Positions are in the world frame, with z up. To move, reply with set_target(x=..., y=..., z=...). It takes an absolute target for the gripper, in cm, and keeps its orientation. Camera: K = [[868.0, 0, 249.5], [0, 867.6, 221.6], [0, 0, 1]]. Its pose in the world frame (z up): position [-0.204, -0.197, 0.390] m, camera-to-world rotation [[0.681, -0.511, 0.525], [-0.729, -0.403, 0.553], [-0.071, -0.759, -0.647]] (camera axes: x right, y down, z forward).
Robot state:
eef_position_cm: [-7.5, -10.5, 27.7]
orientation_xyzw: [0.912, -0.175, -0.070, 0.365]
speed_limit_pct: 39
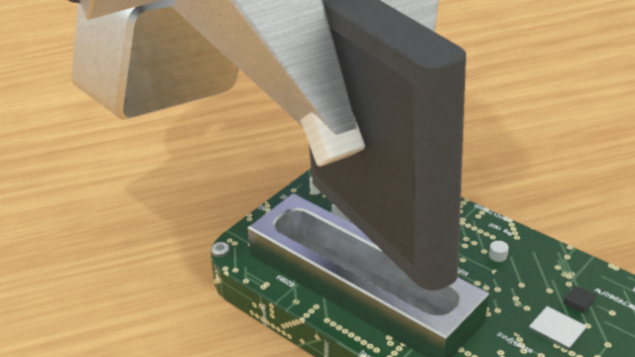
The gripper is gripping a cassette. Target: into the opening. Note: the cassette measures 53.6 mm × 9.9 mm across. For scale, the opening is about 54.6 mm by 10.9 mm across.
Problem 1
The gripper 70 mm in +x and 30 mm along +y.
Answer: set_target(x=-0.5, y=-7.5, z=27.7)

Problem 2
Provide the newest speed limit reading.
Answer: 39%
